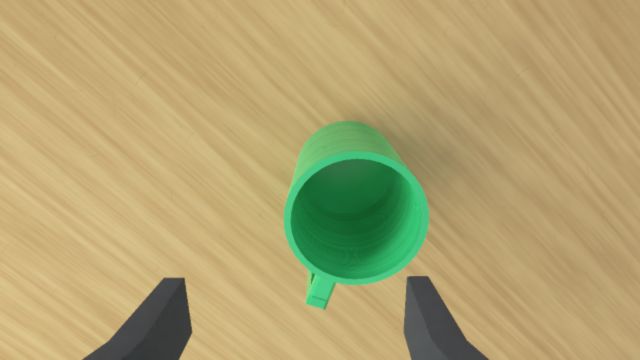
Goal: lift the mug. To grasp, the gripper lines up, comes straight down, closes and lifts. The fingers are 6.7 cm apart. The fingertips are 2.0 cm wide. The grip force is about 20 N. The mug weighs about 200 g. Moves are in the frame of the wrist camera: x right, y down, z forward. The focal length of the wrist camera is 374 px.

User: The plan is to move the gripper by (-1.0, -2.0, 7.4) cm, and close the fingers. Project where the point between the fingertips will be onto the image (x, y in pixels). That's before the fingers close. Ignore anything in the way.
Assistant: (285, 216)

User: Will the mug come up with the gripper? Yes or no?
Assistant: Yes

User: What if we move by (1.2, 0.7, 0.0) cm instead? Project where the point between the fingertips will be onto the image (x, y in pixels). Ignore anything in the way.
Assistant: (333, 327)
